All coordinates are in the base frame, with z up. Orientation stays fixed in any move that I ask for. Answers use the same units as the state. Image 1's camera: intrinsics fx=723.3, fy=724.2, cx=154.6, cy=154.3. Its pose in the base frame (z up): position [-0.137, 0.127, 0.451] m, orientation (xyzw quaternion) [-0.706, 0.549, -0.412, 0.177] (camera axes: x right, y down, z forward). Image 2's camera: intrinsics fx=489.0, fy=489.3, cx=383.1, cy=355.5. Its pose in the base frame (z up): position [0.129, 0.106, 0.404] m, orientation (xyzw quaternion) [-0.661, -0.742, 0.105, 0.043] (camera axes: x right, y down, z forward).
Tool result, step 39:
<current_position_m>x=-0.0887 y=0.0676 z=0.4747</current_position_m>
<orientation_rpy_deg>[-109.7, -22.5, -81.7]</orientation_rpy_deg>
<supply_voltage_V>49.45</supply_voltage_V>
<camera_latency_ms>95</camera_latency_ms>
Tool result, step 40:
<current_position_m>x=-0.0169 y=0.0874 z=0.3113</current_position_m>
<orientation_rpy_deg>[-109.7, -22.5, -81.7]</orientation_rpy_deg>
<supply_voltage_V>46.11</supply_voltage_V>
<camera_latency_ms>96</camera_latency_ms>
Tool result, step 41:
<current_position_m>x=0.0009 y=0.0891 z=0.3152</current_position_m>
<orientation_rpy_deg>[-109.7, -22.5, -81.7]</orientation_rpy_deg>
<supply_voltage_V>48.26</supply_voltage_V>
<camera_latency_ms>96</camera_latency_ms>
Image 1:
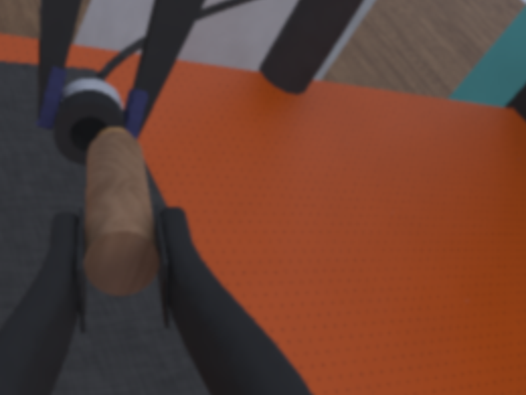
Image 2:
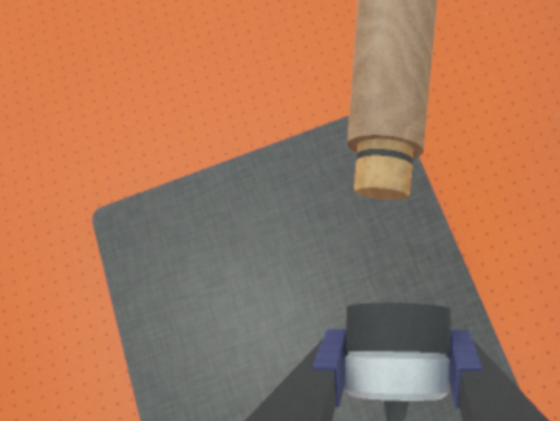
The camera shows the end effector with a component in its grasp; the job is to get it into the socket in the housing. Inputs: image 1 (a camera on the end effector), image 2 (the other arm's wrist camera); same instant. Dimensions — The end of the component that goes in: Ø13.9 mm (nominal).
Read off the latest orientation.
[-109.7, -22.5, -81.7]
